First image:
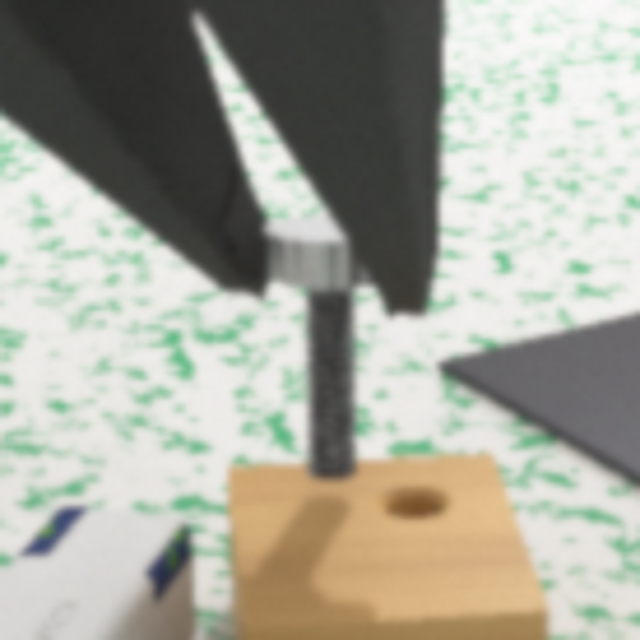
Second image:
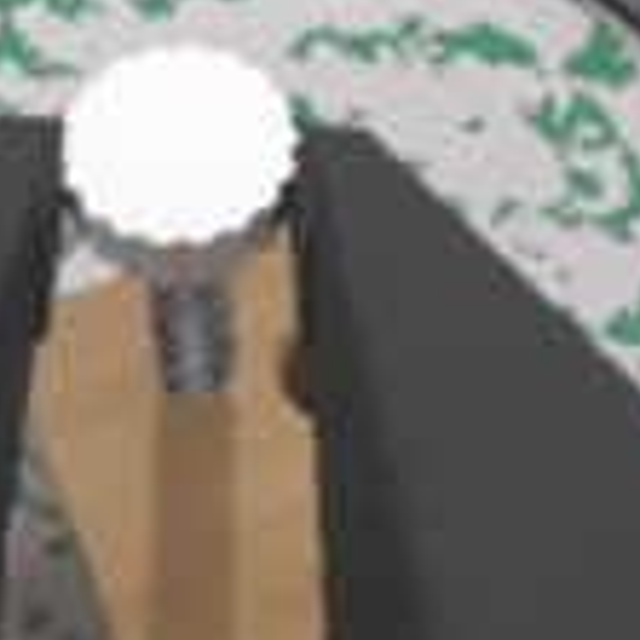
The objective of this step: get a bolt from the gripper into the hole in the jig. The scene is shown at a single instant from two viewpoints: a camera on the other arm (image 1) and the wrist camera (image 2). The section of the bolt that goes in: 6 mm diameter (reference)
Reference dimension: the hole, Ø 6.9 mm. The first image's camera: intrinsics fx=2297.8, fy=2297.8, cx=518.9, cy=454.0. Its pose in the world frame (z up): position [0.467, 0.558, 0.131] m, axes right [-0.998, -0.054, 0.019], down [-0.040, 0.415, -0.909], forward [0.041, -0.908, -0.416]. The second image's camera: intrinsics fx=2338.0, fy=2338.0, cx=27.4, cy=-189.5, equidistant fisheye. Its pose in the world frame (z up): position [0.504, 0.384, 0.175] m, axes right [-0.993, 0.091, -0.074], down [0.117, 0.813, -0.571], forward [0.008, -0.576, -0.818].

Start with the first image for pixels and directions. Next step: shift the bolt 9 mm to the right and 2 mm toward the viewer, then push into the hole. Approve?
Not yet. Tilt the bolt's top 7.1 degrees toward the viewer, pivoting on its bottom. Then make that move, and push it straight in.
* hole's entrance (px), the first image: (414, 502)
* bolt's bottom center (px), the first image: (332, 474)
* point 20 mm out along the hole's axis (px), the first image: (414, 337)
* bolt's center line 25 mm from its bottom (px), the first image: (329, 258)
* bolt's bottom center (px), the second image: (195, 364)
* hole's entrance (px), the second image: (327, 372)
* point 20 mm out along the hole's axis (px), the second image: (339, 260)
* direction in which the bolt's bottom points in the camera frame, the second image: [0.10, 0.67, 0.74]
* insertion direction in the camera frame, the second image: [0.07, 0.57, 0.82]
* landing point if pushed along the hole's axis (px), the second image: (195, 377)
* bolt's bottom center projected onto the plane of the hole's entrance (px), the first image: (332, 495)
